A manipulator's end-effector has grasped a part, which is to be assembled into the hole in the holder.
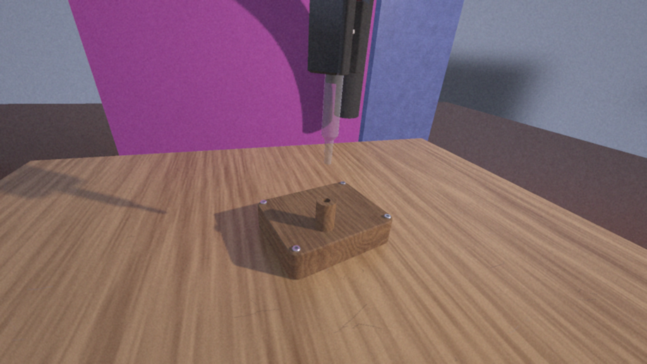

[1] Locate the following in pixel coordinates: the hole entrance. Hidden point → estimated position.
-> (326, 200)
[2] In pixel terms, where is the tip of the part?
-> (327, 163)
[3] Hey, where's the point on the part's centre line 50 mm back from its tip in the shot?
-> (333, 82)
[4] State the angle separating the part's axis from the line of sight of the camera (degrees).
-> 66°
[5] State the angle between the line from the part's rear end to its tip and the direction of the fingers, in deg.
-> 0°
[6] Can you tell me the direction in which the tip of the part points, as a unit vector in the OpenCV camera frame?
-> [-0.06, 0.88, 0.47]
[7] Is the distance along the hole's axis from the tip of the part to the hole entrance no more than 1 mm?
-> no
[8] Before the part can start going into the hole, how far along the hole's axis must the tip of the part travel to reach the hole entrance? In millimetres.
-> 29 mm
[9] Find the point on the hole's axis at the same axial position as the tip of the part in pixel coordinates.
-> (329, 163)
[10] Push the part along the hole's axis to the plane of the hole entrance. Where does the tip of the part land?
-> (324, 200)
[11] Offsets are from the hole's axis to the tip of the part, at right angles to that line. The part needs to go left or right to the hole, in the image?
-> Right
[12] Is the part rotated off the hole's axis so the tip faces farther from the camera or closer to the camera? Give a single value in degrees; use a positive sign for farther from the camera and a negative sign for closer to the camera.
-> 0
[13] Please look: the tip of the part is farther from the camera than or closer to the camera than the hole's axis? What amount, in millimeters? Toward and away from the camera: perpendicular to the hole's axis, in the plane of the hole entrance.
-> 0 mm
